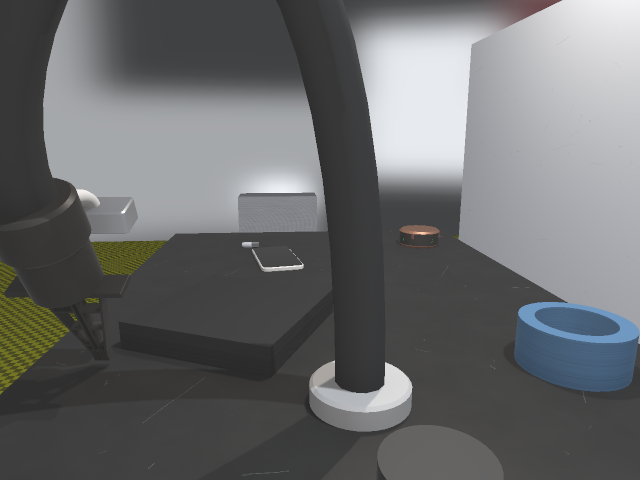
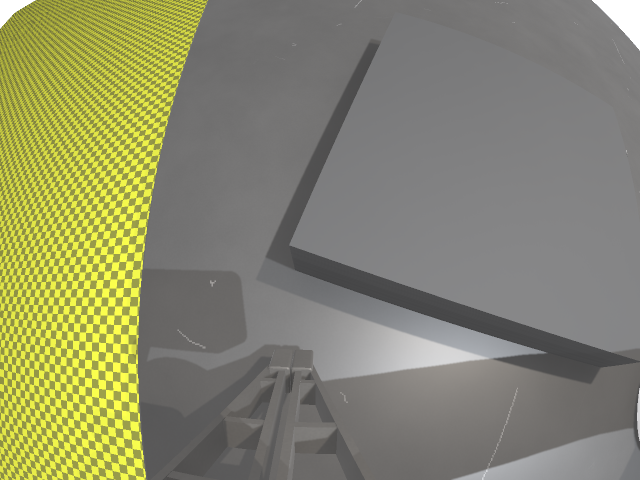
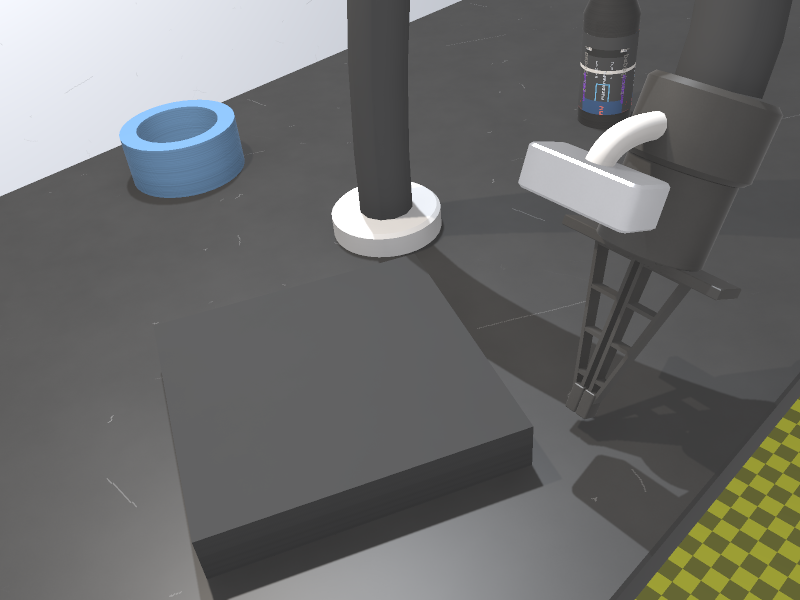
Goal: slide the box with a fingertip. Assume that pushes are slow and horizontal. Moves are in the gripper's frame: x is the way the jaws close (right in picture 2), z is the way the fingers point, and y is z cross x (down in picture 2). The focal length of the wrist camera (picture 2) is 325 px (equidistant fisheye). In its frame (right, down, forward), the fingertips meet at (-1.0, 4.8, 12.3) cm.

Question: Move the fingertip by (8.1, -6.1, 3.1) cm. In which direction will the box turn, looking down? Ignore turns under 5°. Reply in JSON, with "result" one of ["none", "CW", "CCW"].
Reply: {"result": "none"}
